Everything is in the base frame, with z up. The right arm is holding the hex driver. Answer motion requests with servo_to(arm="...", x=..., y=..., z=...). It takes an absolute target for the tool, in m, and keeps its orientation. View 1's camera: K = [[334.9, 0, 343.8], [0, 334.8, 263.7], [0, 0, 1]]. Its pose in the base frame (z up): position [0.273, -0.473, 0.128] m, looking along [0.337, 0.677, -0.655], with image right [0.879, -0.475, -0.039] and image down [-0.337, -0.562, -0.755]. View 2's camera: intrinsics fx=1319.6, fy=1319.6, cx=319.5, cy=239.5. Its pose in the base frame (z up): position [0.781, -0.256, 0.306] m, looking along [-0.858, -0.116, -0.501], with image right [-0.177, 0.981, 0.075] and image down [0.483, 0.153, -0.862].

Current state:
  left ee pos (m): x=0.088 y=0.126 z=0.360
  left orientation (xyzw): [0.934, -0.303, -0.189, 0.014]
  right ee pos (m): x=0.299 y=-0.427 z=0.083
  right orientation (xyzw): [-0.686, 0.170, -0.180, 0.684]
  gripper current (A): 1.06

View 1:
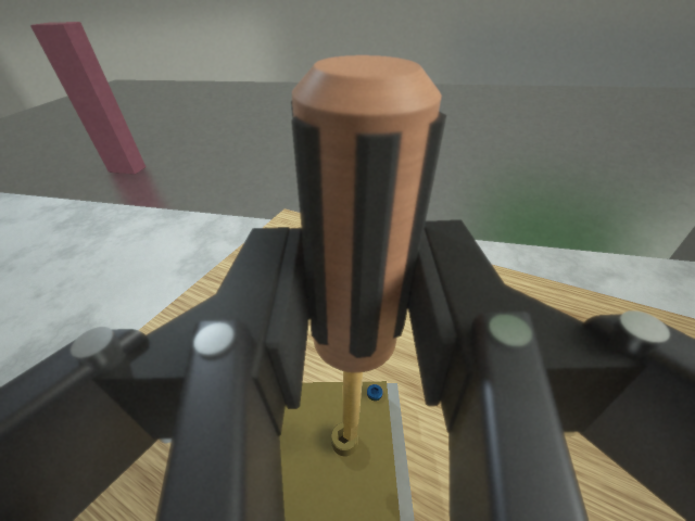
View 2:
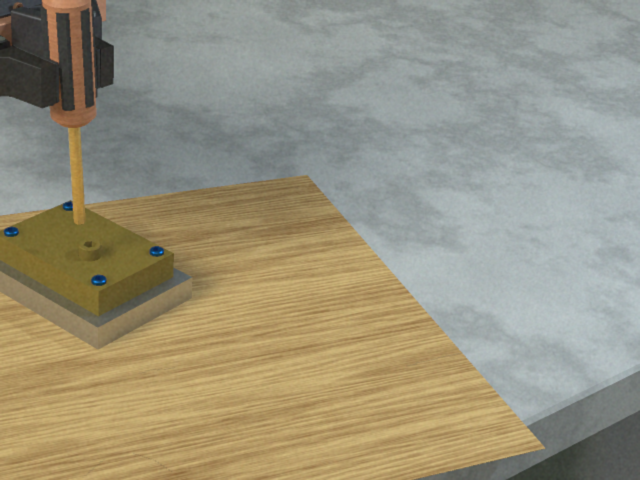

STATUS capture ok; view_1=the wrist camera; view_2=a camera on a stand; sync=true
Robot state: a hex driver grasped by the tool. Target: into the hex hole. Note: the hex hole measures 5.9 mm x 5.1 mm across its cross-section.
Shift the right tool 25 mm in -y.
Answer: servo_to(arm="right", x=0.299, y=-0.452, z=0.083)
